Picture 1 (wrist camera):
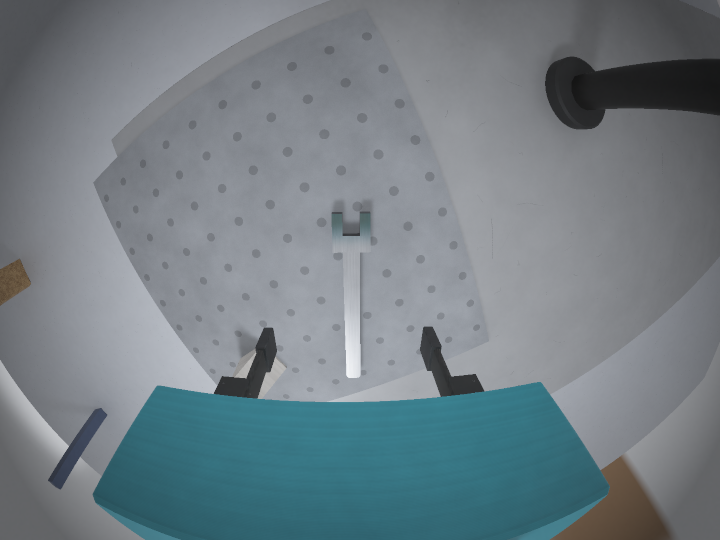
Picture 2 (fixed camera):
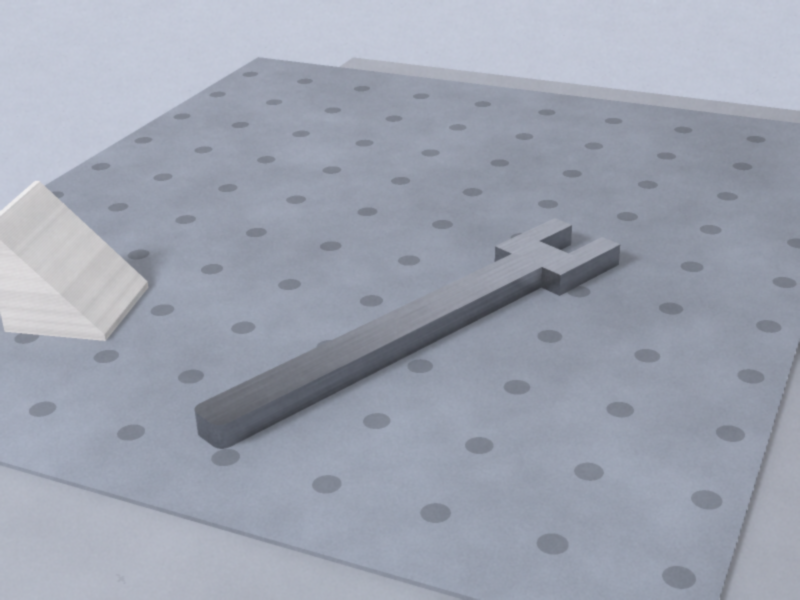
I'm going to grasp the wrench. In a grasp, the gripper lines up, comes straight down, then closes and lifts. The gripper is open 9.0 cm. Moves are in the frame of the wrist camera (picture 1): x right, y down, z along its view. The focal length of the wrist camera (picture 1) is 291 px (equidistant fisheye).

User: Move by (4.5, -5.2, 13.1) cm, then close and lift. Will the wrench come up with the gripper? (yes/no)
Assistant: no
